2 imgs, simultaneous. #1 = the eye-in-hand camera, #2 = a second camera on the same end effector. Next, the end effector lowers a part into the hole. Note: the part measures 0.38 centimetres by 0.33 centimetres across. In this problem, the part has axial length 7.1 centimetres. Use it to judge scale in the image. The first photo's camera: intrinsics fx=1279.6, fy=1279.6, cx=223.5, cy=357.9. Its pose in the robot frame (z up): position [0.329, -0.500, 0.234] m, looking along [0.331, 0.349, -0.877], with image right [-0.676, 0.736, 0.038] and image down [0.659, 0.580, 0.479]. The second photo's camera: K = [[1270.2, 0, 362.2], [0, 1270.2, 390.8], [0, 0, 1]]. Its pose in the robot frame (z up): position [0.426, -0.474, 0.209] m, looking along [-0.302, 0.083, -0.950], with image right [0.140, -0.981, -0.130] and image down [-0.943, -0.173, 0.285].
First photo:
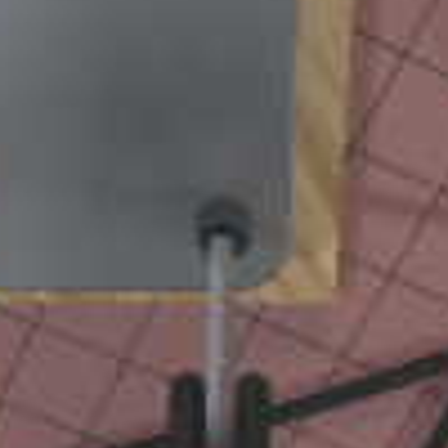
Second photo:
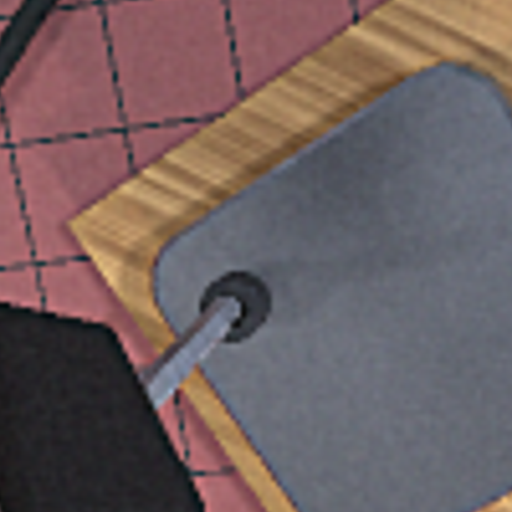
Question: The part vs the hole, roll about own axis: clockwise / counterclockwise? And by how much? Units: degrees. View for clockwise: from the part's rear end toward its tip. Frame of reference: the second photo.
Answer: Unclear from this view: probably between 26° clockwise and 16° counterclockwise. I'd look again from closer, or from another side.
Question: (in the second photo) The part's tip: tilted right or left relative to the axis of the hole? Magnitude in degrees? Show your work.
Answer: Tip at [228, 307]
30 mm back along its center line: [174, 364]
If it were straight, that would be at [164, 369]
The difference has a component of 10.3 px right
At about 8.98 px/mm, that's 10.3 / 8.98 = 1.1 mm
Its rear end leans asin(1.1 / 30) = 2° that way, so its tip points left
Answer: 2° left
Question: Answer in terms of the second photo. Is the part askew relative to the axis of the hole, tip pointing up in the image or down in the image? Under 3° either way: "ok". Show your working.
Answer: Tip at [228, 307]
30 mm back along its center line: [174, 364]
If it were straight, that would be at [164, 369]
The difference has a component of 5.0 px up in the image
At about 8.9 px/mm, that's 5.0 / 8.9 = 0.6 mm
Its rear end leans asin(0.6 / 30) = 1° that way, so its tip points down in the image
Answer: ok
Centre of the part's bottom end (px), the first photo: [222, 243]
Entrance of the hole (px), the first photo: [223, 237]
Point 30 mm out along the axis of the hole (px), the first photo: [232, 325]
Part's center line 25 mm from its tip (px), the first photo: [221, 314]
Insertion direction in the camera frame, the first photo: [-0.04, -0.48, 0.88]
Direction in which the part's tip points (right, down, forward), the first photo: [0.00, -0.47, 0.88]
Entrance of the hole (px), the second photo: [230, 311]
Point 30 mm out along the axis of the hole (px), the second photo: [167, 373]
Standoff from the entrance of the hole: 0.7 mm
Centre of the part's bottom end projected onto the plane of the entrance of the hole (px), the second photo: [229, 306]
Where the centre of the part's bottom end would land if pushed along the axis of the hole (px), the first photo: [222, 241]
